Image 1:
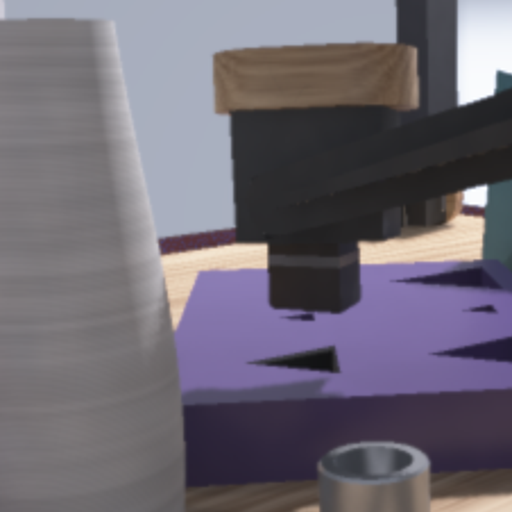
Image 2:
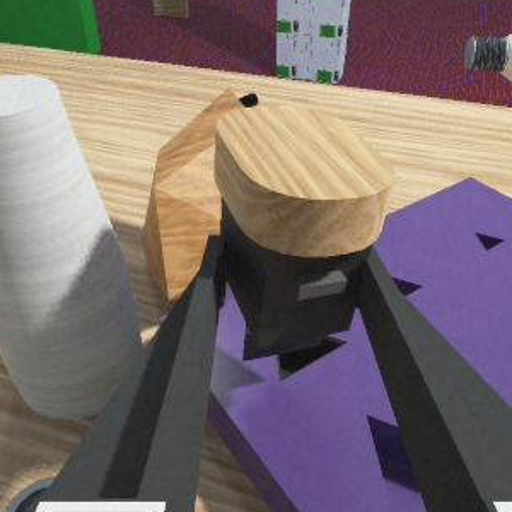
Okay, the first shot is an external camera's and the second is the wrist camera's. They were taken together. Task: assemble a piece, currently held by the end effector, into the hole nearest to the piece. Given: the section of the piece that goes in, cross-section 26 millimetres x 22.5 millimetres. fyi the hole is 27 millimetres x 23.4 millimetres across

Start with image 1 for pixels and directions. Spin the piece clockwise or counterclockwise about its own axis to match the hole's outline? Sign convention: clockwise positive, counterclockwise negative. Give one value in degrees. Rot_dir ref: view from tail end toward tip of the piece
-16

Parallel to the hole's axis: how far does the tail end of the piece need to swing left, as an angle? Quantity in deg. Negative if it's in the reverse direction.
0

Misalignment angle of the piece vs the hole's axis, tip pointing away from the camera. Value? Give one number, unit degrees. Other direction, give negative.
-6

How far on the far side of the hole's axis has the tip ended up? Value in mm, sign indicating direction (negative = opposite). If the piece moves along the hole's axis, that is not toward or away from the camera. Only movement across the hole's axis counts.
-15

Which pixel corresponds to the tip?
[323, 308]

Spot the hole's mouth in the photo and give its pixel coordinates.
[306, 360]

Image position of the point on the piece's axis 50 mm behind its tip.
[317, 118]

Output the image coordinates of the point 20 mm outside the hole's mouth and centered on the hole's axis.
[304, 290]

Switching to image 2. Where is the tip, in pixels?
[274, 337]

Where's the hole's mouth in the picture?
[299, 345]

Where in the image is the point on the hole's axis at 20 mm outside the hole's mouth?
[302, 305]

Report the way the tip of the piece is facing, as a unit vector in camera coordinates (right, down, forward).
[-0.08, 0.83, 0.55]

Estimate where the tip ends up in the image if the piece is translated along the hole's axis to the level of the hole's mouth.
[273, 373]

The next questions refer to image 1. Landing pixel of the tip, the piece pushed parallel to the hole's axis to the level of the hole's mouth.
[325, 374]
